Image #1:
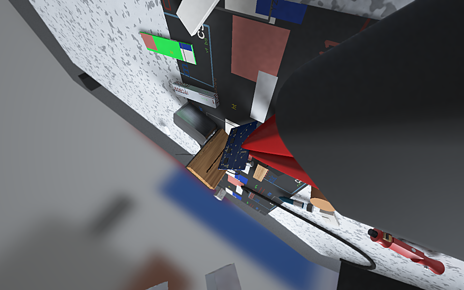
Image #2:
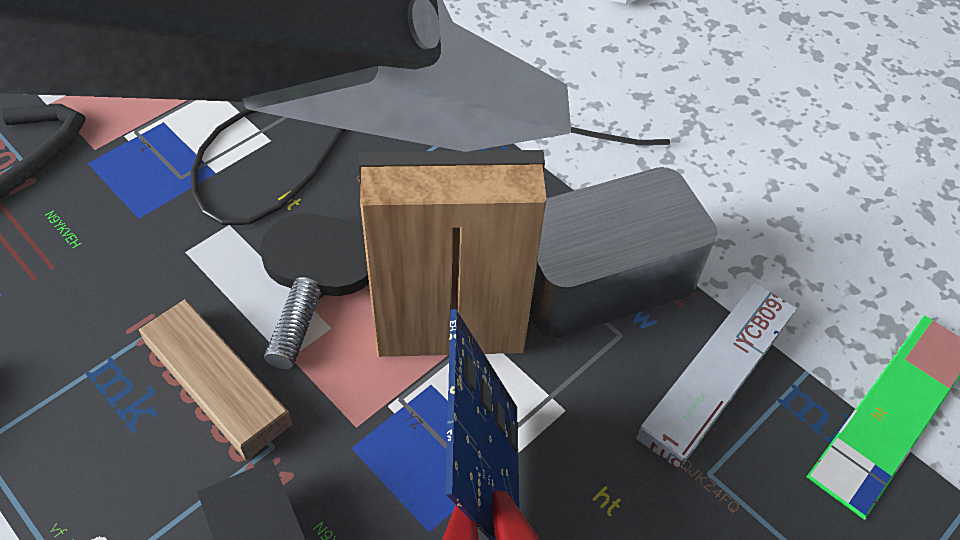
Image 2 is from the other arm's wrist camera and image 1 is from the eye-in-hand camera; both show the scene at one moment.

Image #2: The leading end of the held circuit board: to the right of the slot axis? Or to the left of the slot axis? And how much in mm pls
right, 8.1 mm
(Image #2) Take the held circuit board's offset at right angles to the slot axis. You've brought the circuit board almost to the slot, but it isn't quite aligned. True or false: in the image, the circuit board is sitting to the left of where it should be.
False
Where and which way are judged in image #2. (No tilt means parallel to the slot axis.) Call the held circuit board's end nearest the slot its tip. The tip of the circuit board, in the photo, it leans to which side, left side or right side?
right
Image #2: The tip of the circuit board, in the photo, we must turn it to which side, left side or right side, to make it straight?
left
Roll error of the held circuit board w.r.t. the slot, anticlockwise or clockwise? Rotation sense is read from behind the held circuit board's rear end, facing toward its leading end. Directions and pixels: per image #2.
anticlockwise
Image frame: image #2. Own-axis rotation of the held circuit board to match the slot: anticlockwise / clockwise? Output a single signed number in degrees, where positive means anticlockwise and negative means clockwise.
-19
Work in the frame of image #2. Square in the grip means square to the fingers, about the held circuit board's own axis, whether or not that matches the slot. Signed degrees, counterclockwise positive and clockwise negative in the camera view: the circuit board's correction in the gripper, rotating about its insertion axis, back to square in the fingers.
-19°
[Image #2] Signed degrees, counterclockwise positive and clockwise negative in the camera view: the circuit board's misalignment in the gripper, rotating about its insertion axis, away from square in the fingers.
19°
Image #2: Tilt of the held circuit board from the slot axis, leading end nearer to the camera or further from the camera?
nearer
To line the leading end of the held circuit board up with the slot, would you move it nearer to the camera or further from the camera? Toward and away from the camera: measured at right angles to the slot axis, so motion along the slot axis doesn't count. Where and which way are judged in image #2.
nearer
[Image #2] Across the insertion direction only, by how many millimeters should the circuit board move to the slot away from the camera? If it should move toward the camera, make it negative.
-5.5 mm
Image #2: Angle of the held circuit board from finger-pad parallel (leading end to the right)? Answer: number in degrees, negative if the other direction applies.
6
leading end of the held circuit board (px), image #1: [225, 147]
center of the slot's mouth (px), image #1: [219, 155]
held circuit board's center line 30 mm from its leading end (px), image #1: [239, 145]
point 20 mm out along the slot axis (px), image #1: [226, 154]
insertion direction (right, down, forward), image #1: [-0.58, 0.12, 0.81]
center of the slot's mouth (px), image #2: [455, 293]
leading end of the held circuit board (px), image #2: [487, 362]
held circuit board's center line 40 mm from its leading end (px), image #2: [486, 499]
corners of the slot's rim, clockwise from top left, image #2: [452, 229], [460, 229], [456, 345], [450, 345]
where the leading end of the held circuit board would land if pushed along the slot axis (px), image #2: [483, 302]
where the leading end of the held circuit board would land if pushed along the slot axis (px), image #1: [217, 149]
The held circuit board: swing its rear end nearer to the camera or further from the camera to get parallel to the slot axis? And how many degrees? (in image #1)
nearer, 4°
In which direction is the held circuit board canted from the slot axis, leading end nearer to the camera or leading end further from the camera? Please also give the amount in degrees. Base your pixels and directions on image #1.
nearer, 4°
